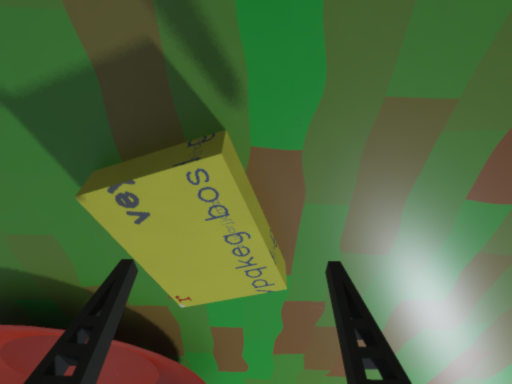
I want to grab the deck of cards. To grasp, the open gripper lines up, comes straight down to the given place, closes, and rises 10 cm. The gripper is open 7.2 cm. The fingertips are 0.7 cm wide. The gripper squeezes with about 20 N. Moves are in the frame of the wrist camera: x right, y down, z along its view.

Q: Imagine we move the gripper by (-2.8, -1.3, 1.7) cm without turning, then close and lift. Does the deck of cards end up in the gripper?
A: No.

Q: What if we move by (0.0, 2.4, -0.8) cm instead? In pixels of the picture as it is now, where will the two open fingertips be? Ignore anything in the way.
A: (126, 339) and (332, 341)
